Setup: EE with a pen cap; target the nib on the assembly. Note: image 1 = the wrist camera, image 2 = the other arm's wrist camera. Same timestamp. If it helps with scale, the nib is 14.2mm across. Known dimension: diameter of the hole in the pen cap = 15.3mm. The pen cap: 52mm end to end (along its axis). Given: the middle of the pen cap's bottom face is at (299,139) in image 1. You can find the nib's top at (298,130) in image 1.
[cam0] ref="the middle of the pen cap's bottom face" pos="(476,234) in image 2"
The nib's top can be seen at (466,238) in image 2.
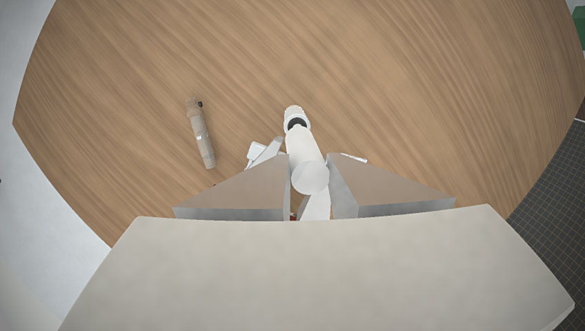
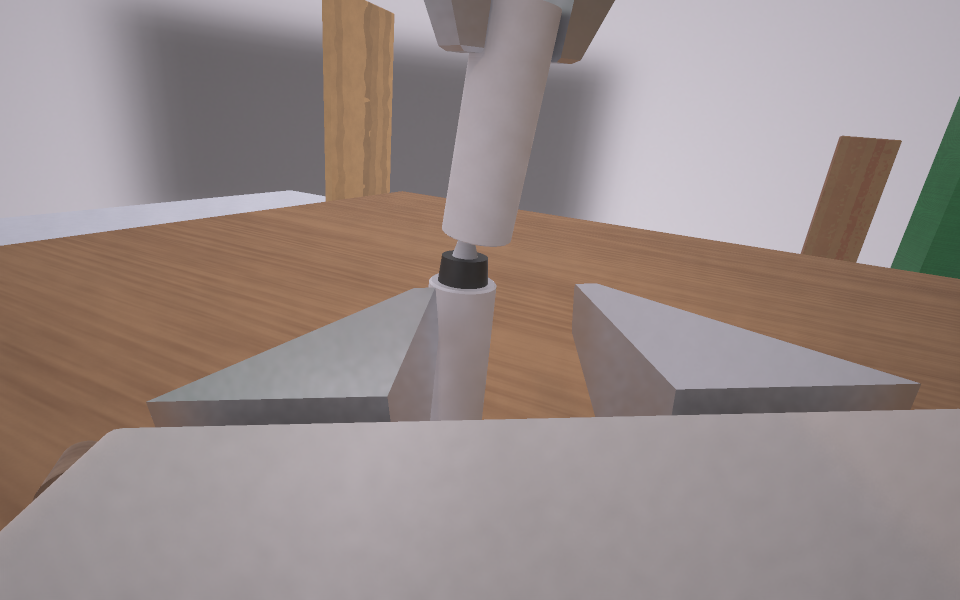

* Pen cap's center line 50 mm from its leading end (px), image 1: (310,175)
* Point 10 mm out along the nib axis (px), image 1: (298,133)
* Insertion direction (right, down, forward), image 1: [-0.04, -0.32, 0.95]
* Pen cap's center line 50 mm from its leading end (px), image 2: (517,15)
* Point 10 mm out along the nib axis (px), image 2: (469,201)
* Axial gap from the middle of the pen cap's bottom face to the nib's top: 2.4 mm
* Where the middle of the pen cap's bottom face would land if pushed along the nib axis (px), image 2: (475,243)
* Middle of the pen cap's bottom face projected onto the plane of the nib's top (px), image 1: (298,138)

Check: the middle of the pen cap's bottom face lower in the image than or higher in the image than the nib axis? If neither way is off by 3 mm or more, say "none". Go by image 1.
Lower

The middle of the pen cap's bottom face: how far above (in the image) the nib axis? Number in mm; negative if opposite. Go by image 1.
-5.4

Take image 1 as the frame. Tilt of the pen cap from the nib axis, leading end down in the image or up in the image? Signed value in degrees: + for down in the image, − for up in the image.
-7

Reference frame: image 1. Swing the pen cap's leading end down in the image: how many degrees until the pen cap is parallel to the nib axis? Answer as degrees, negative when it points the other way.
7

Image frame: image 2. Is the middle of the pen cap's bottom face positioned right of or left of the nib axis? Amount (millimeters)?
Right, 2.5 mm

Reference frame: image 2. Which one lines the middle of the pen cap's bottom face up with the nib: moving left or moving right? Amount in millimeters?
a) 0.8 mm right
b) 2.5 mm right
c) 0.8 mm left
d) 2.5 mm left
d
